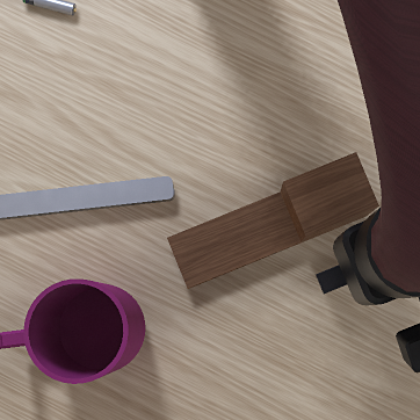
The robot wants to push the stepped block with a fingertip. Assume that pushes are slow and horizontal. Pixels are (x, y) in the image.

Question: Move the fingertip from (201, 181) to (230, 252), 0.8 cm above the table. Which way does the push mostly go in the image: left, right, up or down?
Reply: down

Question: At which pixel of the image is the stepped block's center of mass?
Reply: (302, 210)

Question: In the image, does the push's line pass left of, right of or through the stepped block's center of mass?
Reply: Left of it

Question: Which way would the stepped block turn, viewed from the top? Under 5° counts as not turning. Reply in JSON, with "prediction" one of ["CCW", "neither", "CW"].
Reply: {"prediction": "CCW"}
